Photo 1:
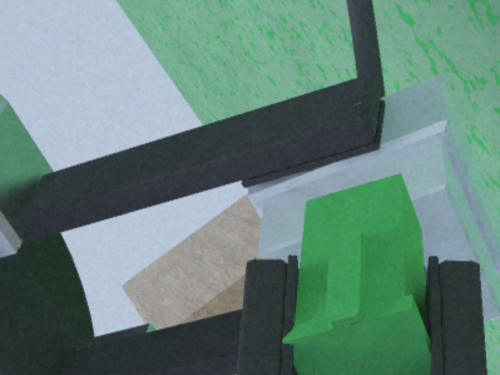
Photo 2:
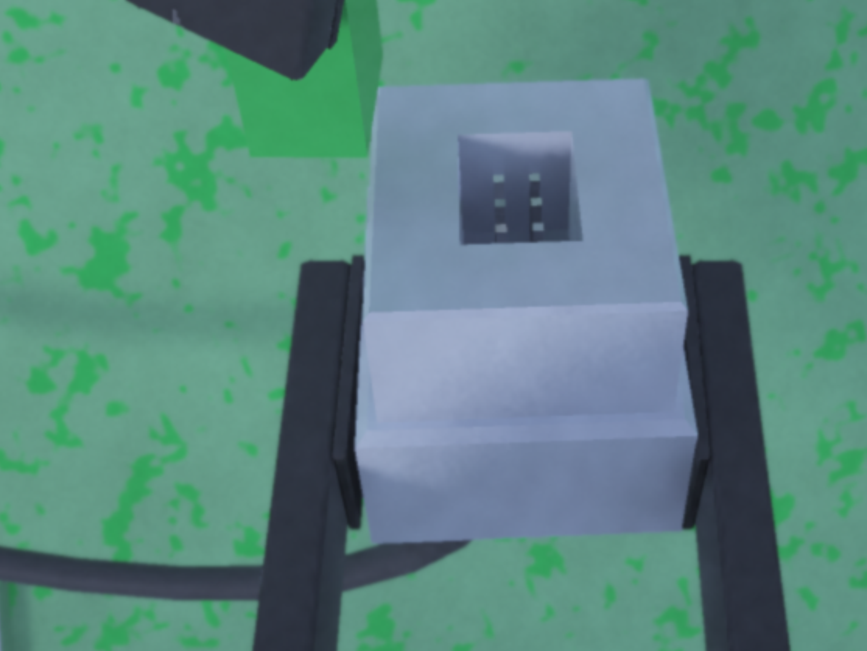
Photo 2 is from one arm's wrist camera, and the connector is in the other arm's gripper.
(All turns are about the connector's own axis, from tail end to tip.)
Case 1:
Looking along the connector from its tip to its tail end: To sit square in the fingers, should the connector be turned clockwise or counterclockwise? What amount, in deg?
19° counterclockwise

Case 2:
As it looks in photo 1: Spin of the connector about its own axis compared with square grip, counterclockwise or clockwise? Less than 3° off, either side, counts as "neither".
Counterclockwise

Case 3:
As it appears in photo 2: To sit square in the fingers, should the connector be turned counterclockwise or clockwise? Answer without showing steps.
Clockwise

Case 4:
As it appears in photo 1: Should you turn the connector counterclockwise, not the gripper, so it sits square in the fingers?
No
